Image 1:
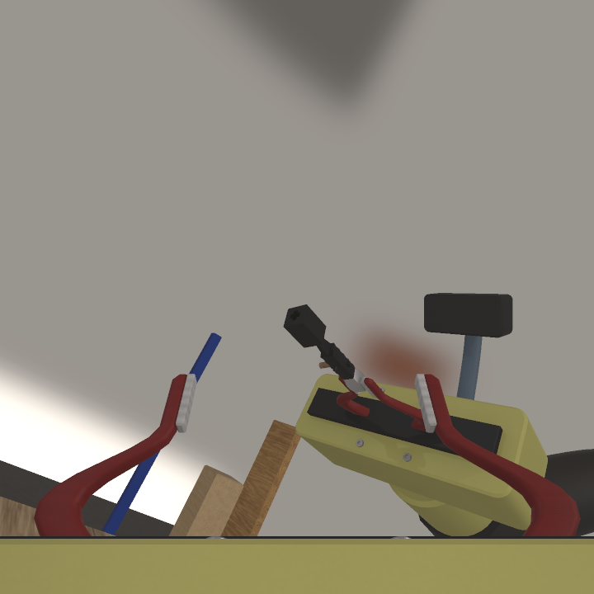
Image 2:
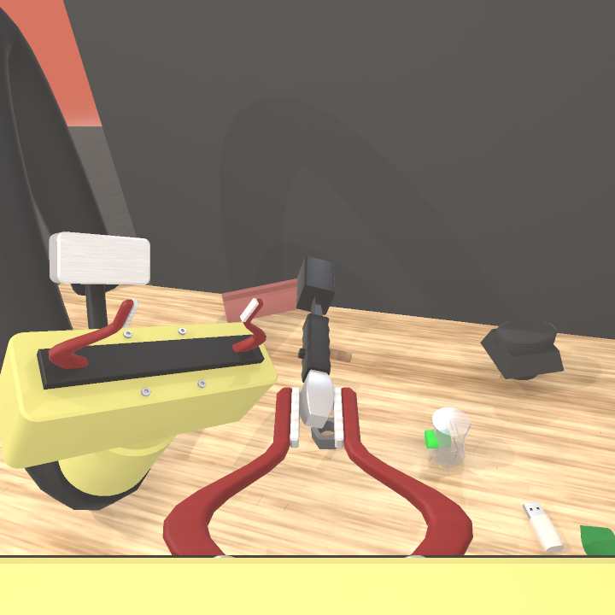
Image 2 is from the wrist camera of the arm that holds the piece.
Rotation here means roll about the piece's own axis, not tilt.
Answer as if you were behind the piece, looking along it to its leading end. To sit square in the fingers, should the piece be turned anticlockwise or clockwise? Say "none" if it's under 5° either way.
Anticlockwise
